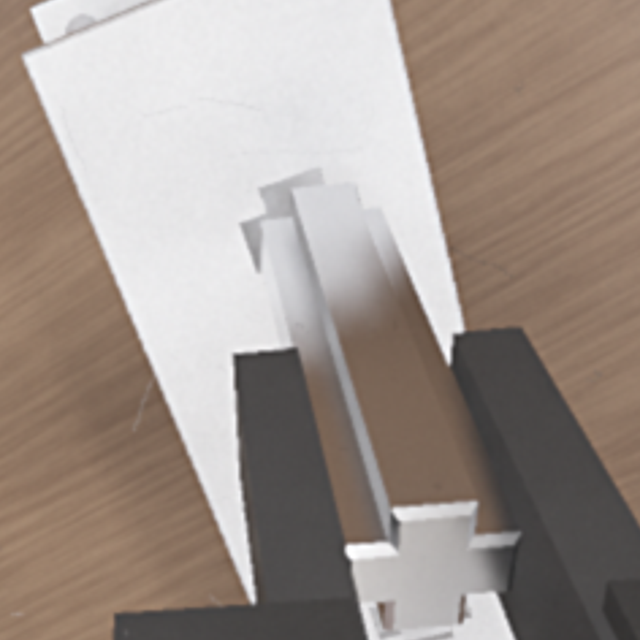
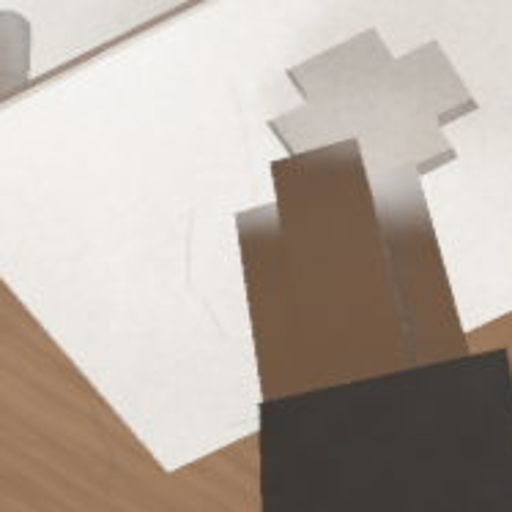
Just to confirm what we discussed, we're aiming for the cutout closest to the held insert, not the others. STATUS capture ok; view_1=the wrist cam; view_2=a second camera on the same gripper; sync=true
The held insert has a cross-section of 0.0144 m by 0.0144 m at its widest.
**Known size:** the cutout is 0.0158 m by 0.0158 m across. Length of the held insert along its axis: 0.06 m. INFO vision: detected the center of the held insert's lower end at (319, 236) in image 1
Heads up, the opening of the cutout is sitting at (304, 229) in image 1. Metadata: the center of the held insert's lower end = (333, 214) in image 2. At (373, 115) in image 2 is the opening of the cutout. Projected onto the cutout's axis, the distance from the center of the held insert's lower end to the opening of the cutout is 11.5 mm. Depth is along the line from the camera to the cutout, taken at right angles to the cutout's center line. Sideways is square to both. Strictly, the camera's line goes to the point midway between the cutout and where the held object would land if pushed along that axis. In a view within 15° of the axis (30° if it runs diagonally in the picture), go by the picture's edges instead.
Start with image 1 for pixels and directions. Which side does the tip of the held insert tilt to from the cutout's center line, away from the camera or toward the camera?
toward

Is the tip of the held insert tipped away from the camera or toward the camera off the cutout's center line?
toward
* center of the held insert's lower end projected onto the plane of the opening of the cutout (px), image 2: (320, 125)
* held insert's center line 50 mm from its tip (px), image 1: (406, 500)

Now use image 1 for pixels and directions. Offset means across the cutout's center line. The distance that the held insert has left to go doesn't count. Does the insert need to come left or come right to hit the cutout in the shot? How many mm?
Left, 2 mm
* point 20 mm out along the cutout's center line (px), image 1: (326, 301)
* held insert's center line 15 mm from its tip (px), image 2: (362, 345)

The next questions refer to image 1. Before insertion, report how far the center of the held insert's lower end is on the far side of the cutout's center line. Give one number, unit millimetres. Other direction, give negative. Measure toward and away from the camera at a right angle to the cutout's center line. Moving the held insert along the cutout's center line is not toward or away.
-4

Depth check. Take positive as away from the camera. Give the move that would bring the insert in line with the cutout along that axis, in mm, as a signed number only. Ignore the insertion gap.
+4

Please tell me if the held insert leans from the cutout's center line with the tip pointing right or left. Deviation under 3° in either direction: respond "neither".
neither
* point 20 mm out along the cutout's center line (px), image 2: (403, 276)
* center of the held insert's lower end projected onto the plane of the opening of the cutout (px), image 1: (306, 198)

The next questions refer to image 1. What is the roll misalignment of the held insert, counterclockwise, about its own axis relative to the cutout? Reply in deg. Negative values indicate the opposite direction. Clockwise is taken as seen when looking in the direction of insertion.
-14.4

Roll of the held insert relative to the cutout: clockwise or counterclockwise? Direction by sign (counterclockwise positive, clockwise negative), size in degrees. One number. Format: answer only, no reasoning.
-14.4

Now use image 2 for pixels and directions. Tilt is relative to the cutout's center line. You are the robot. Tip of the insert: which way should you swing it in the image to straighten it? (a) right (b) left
a

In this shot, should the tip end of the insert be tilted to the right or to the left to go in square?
It should be tilted to the right.
